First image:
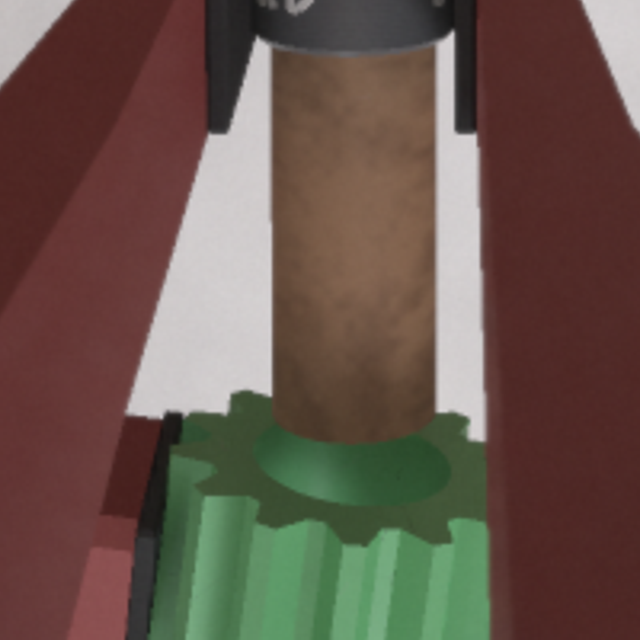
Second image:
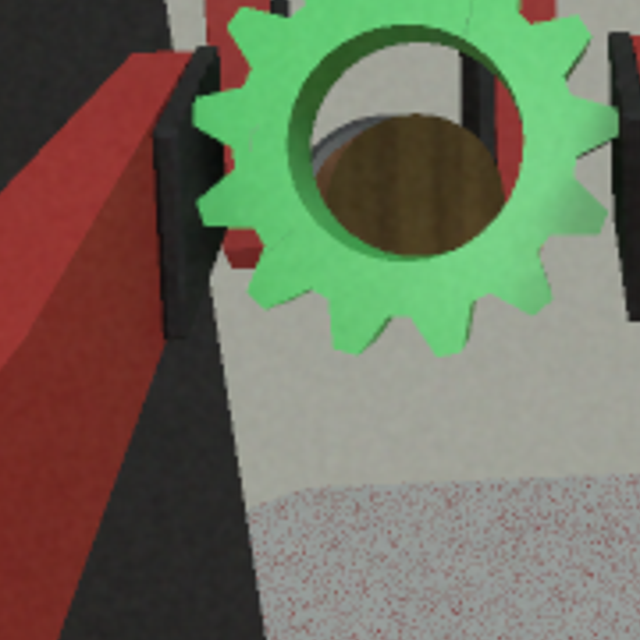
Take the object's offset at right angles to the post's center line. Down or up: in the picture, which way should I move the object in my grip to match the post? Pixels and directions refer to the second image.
down

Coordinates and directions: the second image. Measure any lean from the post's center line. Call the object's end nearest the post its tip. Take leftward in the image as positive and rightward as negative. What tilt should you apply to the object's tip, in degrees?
8°
